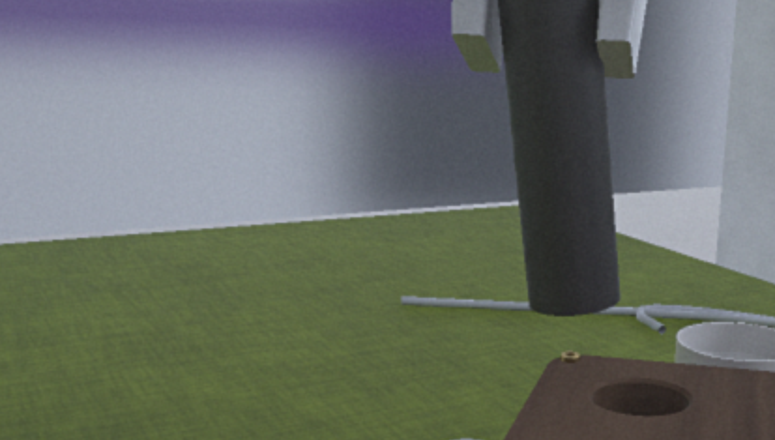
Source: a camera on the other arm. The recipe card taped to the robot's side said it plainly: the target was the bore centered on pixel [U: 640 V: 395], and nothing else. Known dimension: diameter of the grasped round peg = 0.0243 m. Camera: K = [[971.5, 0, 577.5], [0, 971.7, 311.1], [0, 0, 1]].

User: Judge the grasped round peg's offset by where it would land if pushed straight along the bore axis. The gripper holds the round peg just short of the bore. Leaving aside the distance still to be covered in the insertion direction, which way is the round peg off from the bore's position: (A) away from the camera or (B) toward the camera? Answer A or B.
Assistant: A
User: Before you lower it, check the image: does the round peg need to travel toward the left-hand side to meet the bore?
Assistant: No
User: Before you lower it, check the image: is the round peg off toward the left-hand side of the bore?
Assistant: Yes
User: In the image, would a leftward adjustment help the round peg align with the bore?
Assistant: No
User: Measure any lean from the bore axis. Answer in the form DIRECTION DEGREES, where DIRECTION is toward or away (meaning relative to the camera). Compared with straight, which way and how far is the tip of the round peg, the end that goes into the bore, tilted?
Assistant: away 3
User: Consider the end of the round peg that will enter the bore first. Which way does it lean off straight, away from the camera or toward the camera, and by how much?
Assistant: Away from the camera, 3°
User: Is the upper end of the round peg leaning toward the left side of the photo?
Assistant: Yes
